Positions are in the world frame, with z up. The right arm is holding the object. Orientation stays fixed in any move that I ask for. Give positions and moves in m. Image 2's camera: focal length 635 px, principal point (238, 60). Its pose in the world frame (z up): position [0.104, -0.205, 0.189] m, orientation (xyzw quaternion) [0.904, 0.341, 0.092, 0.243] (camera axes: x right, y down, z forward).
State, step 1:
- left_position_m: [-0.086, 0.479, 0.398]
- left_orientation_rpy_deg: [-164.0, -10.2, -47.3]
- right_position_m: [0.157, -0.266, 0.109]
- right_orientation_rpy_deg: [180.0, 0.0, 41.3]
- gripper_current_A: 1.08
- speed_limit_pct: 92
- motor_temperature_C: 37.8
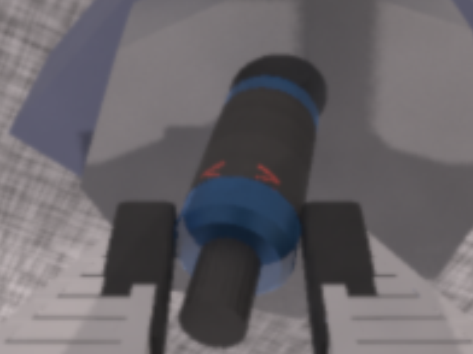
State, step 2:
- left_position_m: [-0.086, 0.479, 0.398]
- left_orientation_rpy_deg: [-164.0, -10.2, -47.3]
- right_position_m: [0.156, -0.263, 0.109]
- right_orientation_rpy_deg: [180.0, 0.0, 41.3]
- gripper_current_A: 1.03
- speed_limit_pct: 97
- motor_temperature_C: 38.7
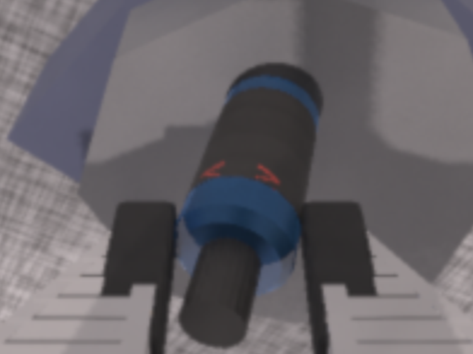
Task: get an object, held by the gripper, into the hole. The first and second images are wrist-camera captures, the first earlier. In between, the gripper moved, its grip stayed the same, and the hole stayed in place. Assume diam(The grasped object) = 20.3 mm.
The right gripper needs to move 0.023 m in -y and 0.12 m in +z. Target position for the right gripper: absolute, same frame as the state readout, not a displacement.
[0.156, -0.286, 0.229]
